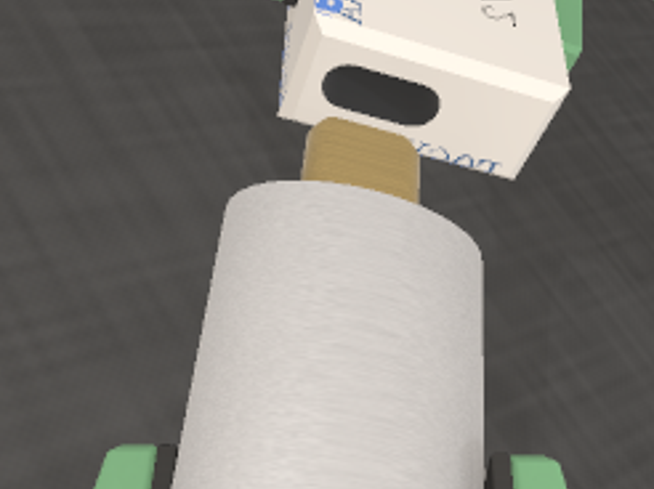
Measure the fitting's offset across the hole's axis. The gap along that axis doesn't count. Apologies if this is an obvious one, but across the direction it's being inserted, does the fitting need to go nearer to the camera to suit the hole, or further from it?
further
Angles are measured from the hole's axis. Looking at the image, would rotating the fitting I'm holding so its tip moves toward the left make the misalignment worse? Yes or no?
No
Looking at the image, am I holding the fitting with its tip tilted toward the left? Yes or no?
No
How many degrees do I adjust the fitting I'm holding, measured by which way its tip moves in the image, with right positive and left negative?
-3°
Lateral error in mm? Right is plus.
-2 mm
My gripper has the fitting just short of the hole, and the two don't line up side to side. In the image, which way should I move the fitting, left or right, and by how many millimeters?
Right, 2 mm
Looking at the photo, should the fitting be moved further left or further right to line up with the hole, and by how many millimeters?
Further right, 2 mm
